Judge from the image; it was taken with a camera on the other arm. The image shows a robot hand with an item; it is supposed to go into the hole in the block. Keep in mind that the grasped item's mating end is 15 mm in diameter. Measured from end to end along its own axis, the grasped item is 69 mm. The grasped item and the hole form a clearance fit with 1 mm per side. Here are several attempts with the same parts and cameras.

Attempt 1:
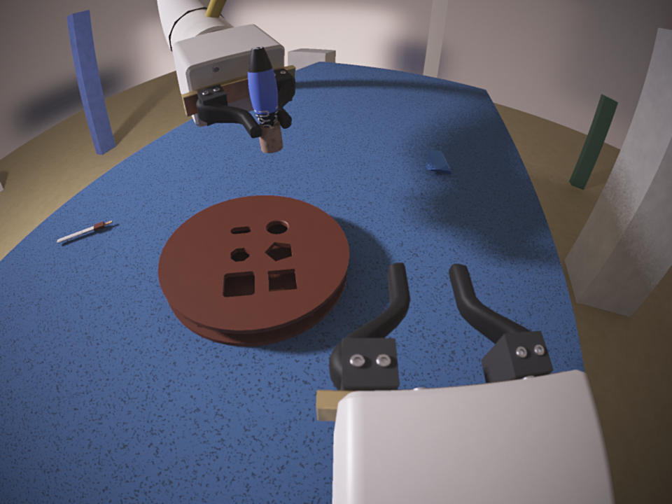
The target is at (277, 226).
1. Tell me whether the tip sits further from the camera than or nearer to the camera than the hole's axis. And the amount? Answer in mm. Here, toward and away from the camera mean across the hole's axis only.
0 mm
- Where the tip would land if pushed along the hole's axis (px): (277, 226)
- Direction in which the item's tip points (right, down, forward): [0.05, 0.71, 0.70]

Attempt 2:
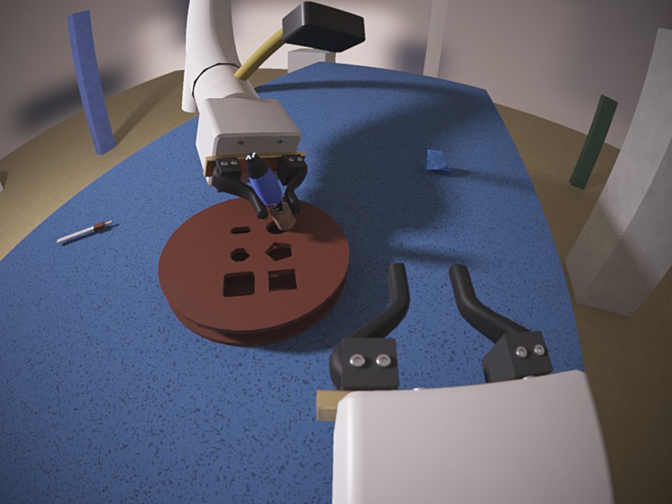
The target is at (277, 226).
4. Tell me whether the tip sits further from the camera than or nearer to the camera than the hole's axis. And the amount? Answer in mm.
0 mm
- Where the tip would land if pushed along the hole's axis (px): (287, 226)
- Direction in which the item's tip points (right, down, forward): [0.25, 0.58, 0.78]

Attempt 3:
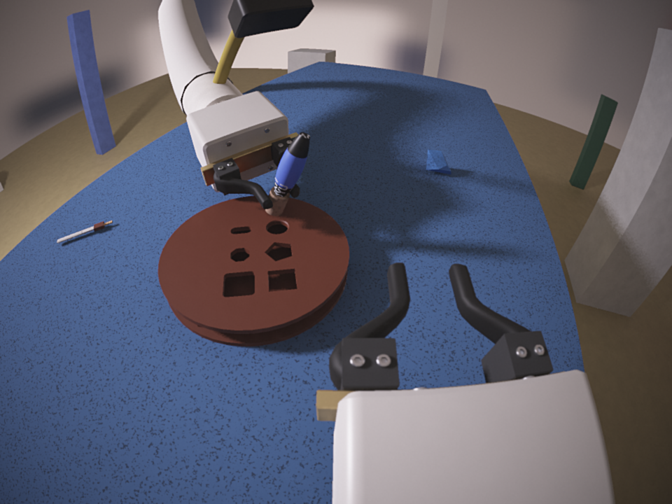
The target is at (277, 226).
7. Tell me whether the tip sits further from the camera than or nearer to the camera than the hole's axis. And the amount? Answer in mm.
Further, 7 mm
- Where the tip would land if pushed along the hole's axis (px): (274, 222)
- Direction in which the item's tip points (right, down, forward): [-0.40, 0.64, 0.65]

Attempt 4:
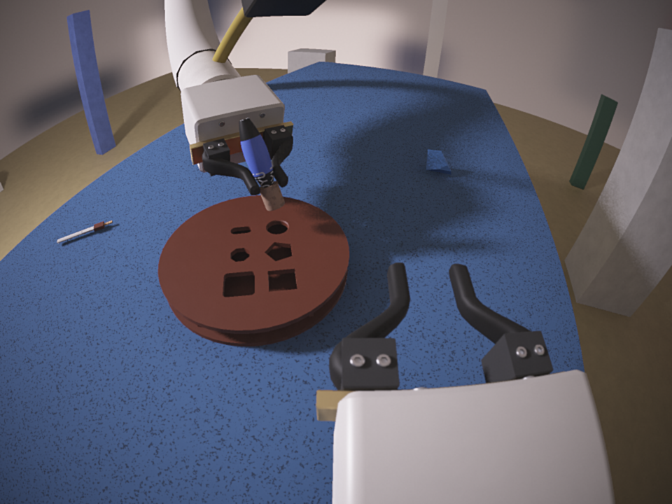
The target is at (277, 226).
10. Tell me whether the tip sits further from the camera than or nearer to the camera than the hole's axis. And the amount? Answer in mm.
0 mm
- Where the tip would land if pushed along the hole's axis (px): (277, 227)
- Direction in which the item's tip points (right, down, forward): [0.27, 0.83, 0.49]

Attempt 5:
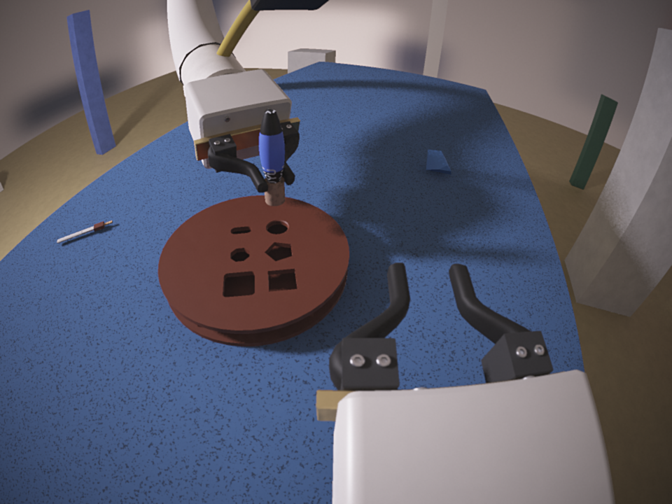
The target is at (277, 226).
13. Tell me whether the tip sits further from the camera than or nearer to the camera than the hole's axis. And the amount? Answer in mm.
0 mm
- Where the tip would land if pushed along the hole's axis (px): (277, 226)
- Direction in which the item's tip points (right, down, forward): [-0.04, 0.74, 0.67]

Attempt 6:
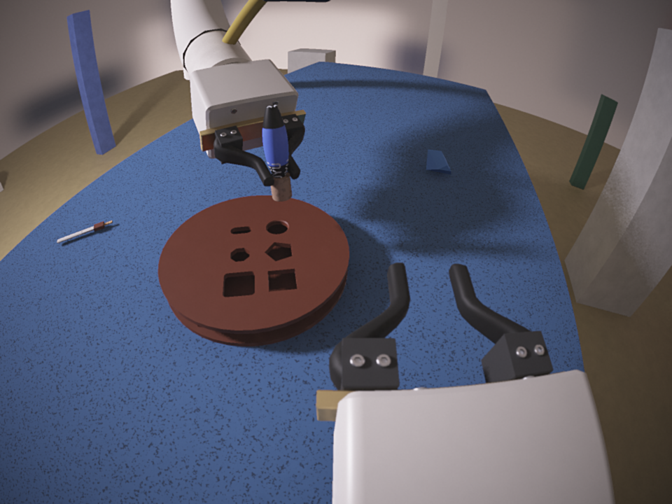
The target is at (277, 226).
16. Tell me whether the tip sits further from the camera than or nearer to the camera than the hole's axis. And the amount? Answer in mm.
Further, 2 mm
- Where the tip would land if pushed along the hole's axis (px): (284, 224)
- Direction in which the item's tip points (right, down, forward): [0.04, 0.79, 0.61]

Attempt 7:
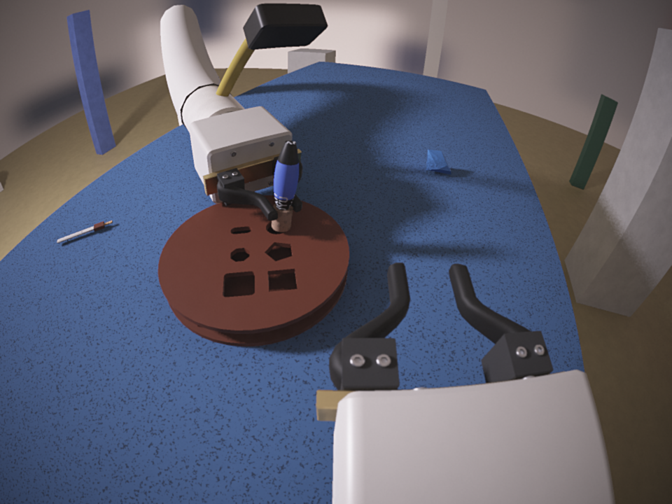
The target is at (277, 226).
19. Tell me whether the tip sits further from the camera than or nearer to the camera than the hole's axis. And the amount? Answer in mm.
Nearer, 3 mm
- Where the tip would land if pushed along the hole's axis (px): (281, 229)
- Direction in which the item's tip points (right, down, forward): [-0.17, 0.79, 0.59]

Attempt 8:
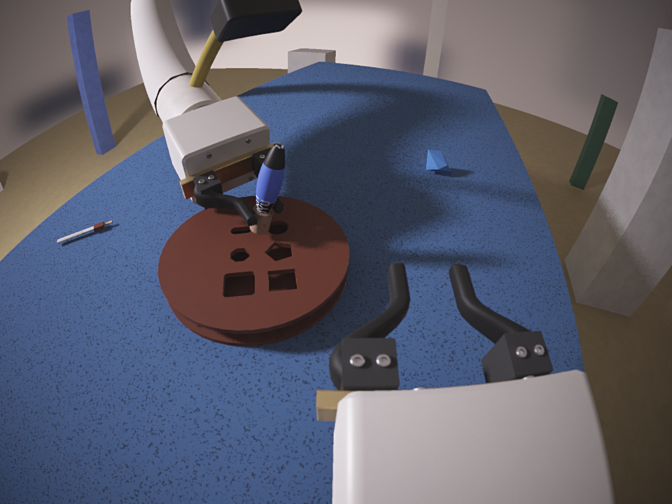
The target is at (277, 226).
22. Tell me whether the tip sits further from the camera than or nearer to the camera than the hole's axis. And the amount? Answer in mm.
Nearer, 7 mm
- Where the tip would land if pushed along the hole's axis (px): (259, 234)
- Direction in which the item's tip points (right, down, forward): [-0.30, 0.74, 0.61]
